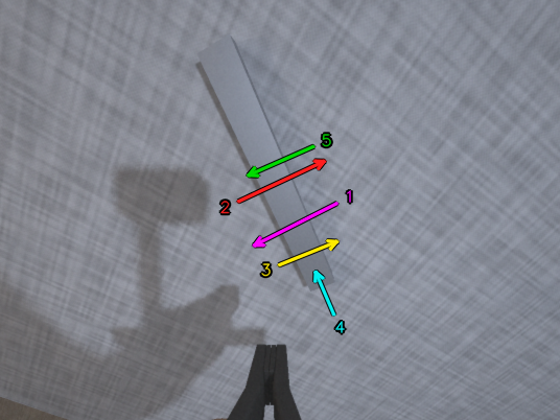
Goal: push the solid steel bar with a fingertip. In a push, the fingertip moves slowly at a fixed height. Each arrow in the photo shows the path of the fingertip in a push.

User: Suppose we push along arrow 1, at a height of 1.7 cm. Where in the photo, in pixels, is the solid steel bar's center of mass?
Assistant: [278, 185]

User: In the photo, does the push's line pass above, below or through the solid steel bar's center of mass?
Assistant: Below it

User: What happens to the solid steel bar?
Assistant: It slides, and turns clockwise by about 35° (seen from above).
